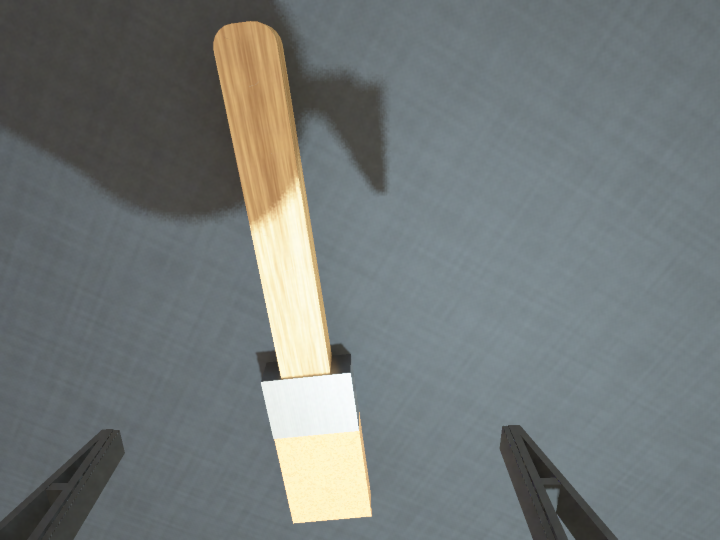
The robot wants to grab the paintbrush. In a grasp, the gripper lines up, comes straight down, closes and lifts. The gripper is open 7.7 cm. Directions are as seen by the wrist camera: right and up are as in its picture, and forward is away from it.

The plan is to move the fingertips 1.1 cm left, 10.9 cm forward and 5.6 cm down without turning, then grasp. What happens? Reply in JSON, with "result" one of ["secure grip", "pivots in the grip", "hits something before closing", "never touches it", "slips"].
{"result": "secure grip"}

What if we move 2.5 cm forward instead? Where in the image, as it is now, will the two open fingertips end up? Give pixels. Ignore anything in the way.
[169, 407] and [473, 404]

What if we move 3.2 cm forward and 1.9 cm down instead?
[179, 471] and [467, 468]

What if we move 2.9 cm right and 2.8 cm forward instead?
[284, 404] and [581, 401]

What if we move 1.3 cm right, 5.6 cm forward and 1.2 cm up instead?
[246, 343] and [491, 340]

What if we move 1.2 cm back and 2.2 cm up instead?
[92, 340] and [518, 335]

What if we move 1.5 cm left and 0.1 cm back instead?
[45, 442] and [427, 438]

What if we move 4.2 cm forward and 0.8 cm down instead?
[190, 421] and [460, 418]

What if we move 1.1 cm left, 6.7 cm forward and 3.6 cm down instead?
[184, 480] and [413, 478]
